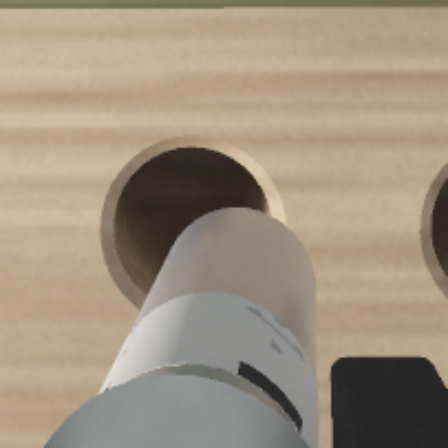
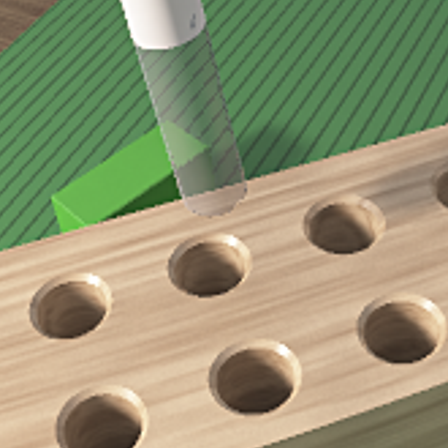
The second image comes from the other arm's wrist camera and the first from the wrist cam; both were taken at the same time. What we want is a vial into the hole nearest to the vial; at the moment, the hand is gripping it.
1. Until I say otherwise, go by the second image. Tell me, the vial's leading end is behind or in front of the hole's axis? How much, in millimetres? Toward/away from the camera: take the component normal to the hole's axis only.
0.3 mm behind

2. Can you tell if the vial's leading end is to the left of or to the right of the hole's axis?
Right

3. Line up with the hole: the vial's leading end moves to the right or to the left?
Left

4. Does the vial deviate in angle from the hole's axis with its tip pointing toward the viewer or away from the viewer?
Toward
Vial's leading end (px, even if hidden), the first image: x=239, y=285
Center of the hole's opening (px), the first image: x=193, y=231
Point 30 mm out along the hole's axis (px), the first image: x=200, y=302
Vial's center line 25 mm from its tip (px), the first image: x=227, y=340
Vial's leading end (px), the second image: x=215, y=195
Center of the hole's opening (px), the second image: x=209, y=264
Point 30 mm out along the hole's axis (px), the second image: x=193, y=172
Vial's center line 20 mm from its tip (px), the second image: x=195, y=126
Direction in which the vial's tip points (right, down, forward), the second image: [0.12, 0.73, 0.67]
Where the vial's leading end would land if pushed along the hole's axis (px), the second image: x=225, y=260
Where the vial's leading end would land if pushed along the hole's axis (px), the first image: x=229, y=235

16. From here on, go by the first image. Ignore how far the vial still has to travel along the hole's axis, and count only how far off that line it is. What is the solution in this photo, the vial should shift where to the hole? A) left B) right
A

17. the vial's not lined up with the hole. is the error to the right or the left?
to the right
